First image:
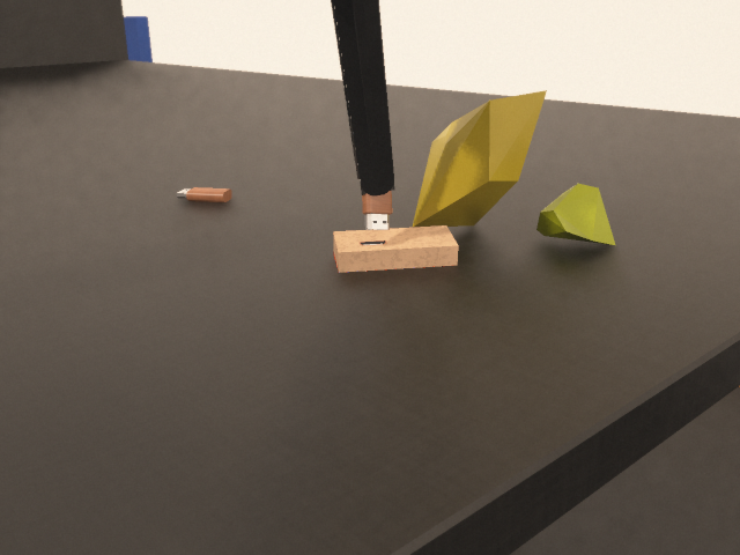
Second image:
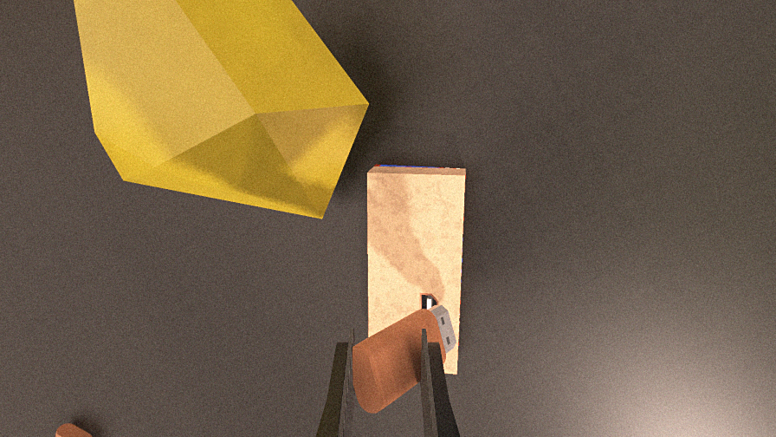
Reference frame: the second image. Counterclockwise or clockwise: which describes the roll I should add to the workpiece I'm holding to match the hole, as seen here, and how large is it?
Clockwise, 20°.
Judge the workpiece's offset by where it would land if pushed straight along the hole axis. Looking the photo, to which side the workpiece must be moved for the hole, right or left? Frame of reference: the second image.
Left
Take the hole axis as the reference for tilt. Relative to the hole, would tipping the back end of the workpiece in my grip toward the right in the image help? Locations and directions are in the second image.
Yes
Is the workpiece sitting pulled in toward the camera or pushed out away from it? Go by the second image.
Pulled in toward the camera, 3 mm.
